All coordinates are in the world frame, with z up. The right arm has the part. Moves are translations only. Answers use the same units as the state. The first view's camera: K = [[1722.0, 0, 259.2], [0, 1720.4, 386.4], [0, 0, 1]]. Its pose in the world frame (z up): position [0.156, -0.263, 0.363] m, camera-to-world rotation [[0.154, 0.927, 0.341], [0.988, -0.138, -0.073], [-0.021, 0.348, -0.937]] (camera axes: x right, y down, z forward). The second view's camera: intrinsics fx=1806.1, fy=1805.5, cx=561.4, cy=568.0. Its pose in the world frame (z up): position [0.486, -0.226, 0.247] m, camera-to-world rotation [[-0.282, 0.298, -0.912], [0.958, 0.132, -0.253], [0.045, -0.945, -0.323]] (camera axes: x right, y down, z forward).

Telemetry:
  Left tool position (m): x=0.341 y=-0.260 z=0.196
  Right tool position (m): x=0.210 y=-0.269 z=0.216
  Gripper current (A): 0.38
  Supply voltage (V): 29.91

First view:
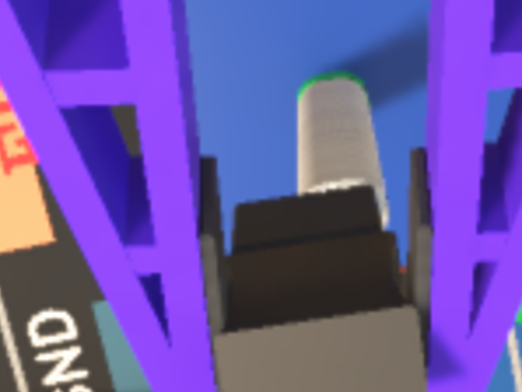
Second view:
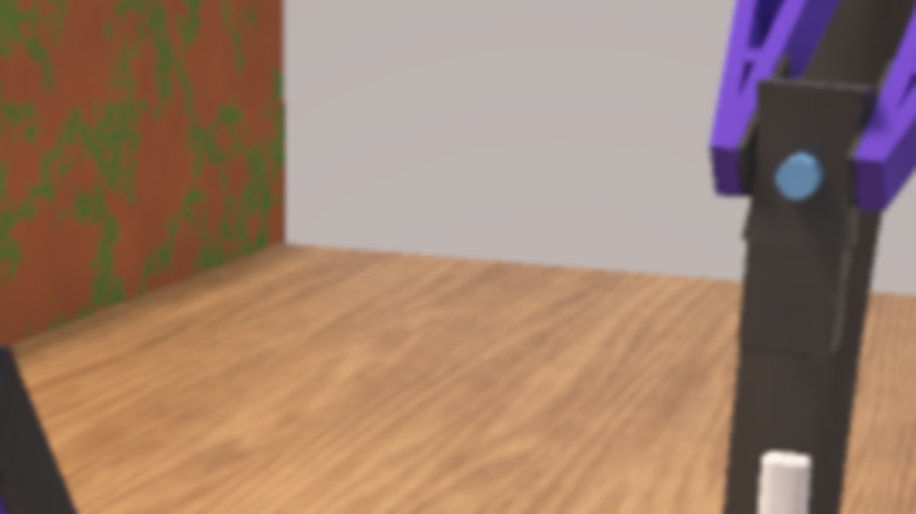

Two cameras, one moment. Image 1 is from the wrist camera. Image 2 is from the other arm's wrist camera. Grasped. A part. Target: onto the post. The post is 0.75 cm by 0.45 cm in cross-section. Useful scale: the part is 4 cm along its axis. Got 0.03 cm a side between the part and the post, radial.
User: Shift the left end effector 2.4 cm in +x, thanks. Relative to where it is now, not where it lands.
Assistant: x=0.024 y=0.000 z=0.000
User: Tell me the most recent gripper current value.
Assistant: 0.38 A
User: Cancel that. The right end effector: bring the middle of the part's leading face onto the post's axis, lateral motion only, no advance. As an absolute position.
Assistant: x=0.222 y=-0.266 z=0.216
